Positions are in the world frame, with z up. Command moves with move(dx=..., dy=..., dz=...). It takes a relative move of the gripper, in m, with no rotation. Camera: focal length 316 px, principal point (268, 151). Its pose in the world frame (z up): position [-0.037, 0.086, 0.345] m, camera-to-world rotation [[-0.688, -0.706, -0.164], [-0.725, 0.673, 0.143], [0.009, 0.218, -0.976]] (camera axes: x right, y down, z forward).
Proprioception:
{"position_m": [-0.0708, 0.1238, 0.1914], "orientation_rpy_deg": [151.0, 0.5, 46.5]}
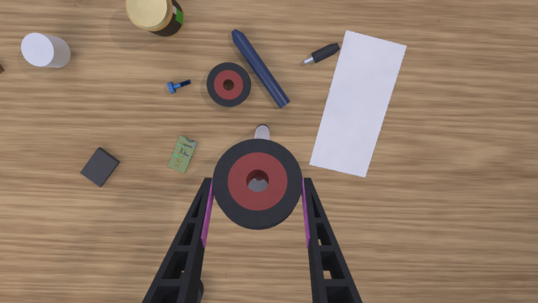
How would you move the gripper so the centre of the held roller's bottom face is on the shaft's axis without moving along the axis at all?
move(dx=0.0017, dy=-0.0024, dz=0.0000)
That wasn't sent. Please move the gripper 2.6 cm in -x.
move(dx=-0.0260, dy=0.0000, dz=0.0000)
